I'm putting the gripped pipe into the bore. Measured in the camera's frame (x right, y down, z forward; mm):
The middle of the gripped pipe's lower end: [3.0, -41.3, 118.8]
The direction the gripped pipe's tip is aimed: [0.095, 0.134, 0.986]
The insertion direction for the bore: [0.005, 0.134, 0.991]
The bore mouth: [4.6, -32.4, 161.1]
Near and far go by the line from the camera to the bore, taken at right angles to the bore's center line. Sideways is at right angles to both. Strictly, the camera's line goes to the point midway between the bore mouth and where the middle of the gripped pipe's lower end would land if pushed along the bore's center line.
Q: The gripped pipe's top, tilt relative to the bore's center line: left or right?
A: left
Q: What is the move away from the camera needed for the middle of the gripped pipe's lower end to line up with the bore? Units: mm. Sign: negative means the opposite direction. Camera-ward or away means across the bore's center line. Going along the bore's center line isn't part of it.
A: -3.0
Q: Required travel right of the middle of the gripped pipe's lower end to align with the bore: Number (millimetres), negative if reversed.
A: +1.5
